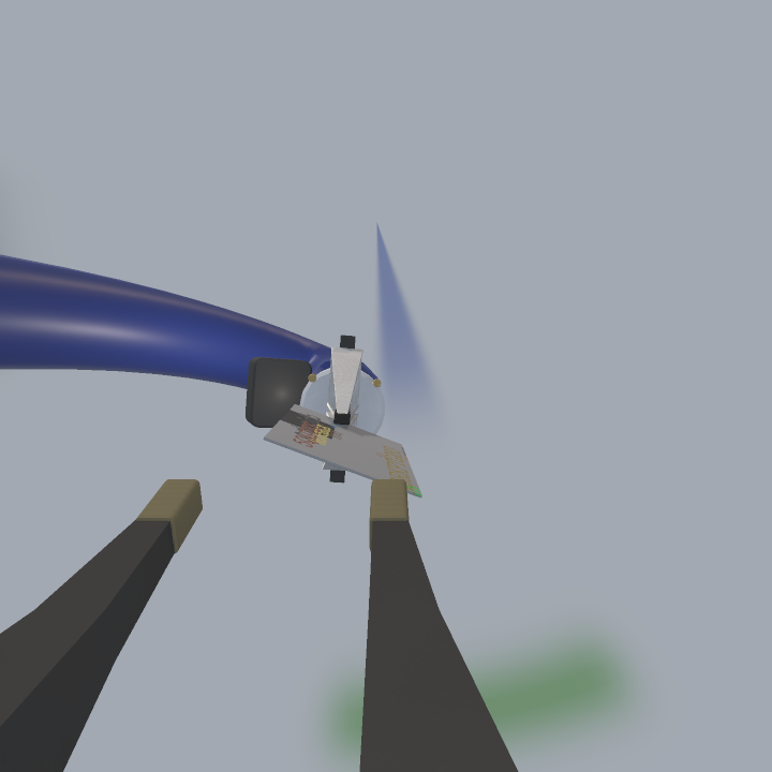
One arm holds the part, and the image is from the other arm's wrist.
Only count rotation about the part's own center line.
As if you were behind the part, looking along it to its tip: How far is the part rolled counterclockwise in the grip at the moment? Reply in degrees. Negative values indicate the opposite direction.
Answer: 17
